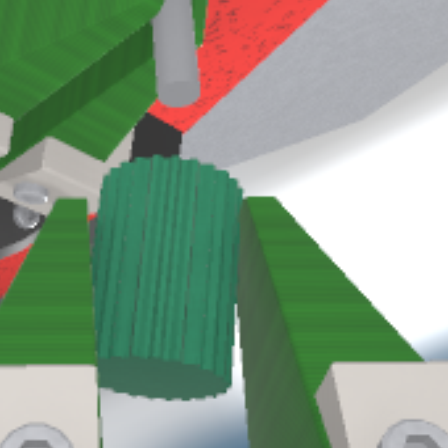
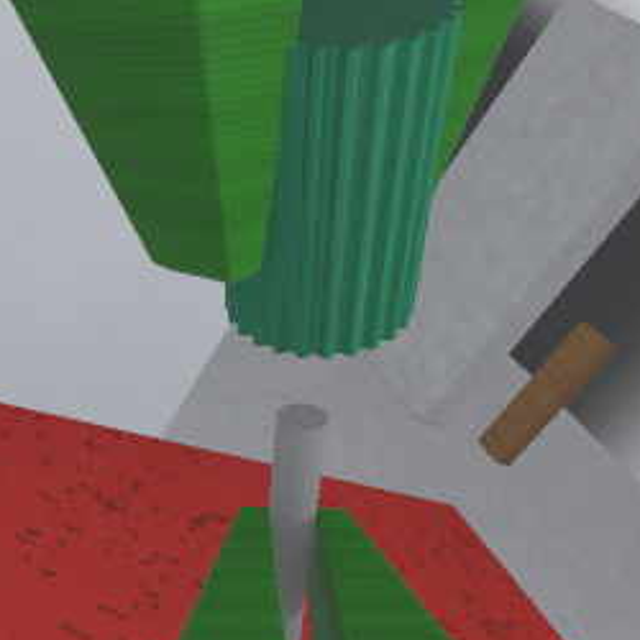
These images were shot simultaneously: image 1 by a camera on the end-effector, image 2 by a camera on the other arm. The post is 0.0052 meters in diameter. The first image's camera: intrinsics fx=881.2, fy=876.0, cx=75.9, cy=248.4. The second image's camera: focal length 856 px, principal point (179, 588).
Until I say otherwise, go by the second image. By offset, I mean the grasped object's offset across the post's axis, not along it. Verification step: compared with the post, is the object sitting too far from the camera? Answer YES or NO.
NO
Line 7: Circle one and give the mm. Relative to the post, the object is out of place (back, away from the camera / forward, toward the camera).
Forward, toward the camera, 2 mm
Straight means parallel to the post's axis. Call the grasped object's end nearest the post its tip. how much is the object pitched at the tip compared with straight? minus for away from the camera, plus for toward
-9°
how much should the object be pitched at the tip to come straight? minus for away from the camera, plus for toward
+9°
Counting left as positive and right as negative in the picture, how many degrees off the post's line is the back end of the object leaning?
2°
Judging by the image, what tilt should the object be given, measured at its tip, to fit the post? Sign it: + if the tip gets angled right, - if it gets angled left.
-2°
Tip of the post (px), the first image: (179, 94)
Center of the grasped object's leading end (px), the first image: (171, 190)
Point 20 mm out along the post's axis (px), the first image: (192, 238)
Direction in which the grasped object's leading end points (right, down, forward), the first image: [0.13, -0.91, 0.40]
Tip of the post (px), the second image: (302, 416)
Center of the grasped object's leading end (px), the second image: (318, 303)
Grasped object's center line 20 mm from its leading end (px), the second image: (335, 51)
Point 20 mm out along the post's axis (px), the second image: (324, 208)
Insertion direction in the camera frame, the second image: [0.00, 0.75, 0.66]
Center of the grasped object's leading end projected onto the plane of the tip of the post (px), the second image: (304, 428)
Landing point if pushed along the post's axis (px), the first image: (164, 103)
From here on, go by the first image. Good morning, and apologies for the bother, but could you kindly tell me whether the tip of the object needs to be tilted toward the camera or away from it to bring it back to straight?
Away
